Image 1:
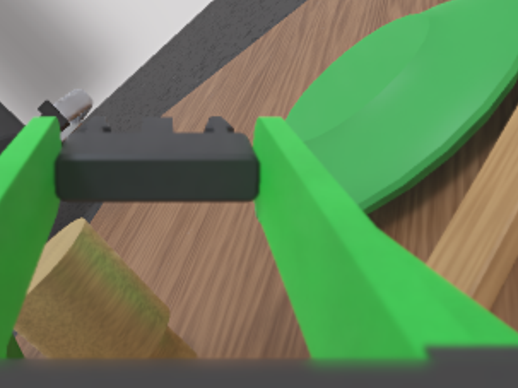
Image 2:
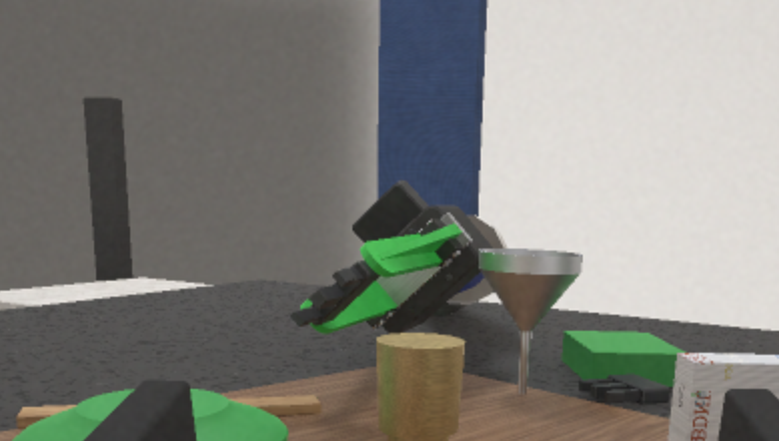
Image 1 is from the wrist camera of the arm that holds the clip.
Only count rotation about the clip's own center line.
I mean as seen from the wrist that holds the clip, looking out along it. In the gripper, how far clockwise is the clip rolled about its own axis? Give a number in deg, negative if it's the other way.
0

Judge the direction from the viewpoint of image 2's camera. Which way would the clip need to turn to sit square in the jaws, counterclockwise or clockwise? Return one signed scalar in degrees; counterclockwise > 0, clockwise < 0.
0

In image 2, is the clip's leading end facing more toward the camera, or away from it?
toward

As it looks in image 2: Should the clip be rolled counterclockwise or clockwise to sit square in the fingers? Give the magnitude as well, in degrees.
0°

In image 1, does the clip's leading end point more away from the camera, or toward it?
away
